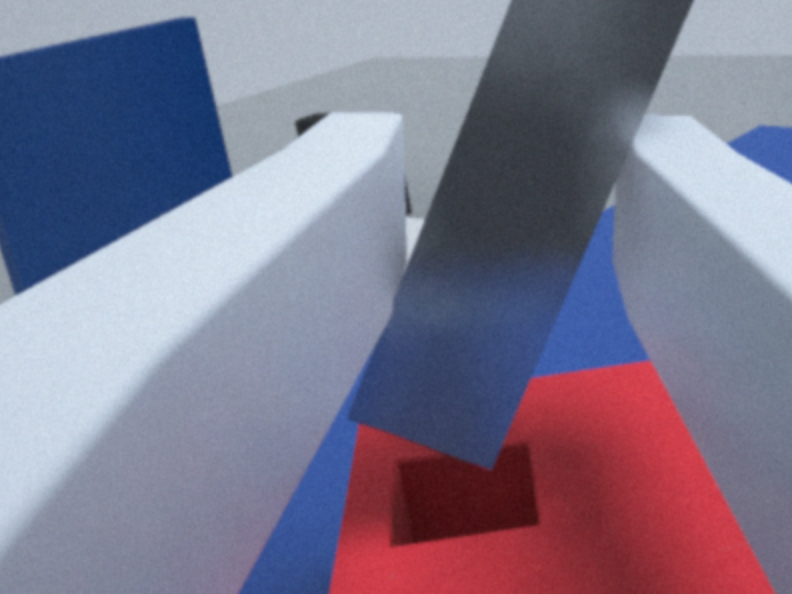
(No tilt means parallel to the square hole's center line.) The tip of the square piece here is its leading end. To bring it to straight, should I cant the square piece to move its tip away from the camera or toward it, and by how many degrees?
Tip away from the camera, 2°

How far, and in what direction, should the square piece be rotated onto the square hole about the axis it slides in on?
4 degrees counterclockwise

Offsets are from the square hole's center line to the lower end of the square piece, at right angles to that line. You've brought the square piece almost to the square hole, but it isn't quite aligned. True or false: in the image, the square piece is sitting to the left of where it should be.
True

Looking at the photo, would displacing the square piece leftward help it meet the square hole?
No

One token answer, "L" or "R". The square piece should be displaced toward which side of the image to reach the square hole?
R

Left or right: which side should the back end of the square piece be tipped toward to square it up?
Left

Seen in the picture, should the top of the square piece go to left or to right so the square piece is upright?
left

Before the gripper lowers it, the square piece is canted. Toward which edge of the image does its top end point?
Right
